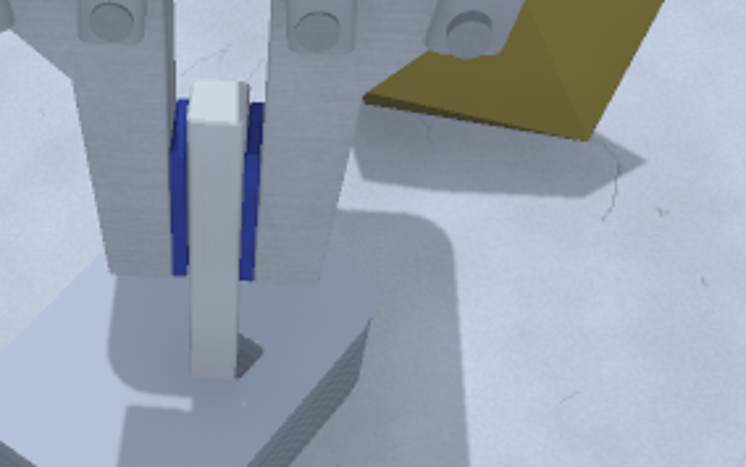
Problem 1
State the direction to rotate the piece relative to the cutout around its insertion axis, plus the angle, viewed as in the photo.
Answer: clockwise, 32°
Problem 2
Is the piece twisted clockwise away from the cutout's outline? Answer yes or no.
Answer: No
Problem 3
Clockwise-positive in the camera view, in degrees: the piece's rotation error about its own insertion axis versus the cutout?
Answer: -32°
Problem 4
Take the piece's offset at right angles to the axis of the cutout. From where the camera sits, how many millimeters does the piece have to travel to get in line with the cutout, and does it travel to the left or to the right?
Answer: 3.0 mm, to the right
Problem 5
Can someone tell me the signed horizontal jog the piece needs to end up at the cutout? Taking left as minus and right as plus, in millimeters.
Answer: +3.0 mm
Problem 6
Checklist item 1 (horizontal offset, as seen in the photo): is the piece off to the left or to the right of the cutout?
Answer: Left
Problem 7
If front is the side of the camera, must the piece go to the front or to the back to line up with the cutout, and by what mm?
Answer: To the back, 2.6 mm.
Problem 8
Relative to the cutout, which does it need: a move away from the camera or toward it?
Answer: away
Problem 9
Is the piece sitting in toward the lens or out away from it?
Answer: in
